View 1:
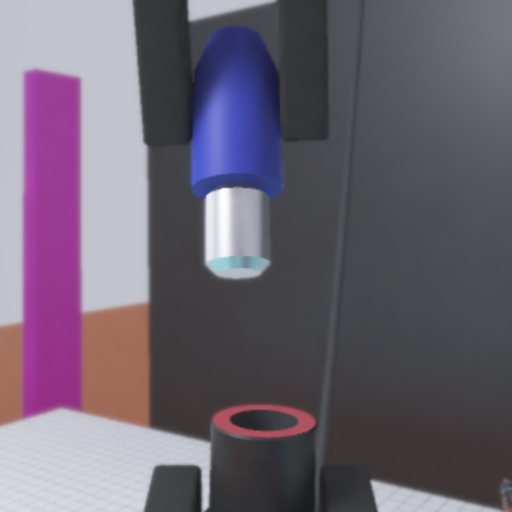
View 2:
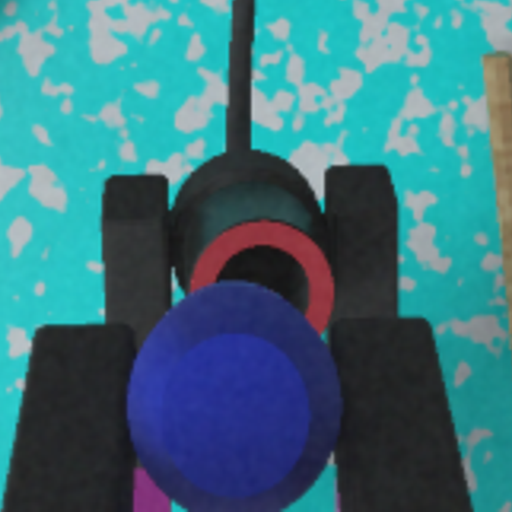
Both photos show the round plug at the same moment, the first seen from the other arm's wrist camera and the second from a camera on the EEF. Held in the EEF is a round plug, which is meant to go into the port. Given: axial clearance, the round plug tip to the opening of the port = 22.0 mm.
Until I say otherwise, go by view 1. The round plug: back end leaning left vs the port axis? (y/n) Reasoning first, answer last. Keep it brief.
Tip at [238, 273]
30 mm back along its center line: [236, 102]
If it were straight, that would be at [243, 83]
The difference has a component of 8.2 px left
At about 6.03 px/mm, that's 8.2 / 6.03 = 1.4 mm
Its back end leans asin(1.4 / 30) = 3° that way, so its tip points right
Answer: Yes
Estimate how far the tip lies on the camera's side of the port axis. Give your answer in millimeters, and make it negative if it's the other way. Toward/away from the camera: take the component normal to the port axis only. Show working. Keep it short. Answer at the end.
View 1: tip at [238, 273], port at [264, 420]
View 2: tip at [232, 363], port at [262, 294]
Let g be the gap along the axis, d the offset away from view 1's camera, and s the offset to the right in view 1
s ≈ -4.6 mm
In view 1 it looks 21.6 mm out along the axis: 0.96 g + 0.29 d + 0.01 s = 21.6
In view 2 it looks 5.1 mm out along the axis: 0.35 g - 0.92 d + 0.18 s = 5.1
Solving: g = 22.0 mm, d = 1.9 mm
Answer: -1.9
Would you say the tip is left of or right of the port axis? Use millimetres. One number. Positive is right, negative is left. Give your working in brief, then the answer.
Tip at [238, 273], port at [264, 420]
Gap along the axis ≈ 22.0 mm
Pushed straight in, it lands at [234, 415]
Its miss has a component of 29.9 px left
Scale that way ≈ 6.48 px/mm
Offset = 29.9 / 6.48 = 4.6 mm
Answer: -4.6
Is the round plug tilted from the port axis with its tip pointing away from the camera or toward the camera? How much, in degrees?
Toward, 18°
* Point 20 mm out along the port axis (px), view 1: [267, 288]
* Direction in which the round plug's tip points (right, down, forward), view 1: [0.02, 0.94, -0.35]
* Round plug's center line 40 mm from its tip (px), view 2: [234, 410]
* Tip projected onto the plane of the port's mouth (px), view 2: [218, 280]
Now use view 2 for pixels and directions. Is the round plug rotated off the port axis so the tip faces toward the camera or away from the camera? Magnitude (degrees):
Away, 18°
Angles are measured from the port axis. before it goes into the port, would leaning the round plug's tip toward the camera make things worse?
no
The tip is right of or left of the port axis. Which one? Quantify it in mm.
Left, 4.3 mm
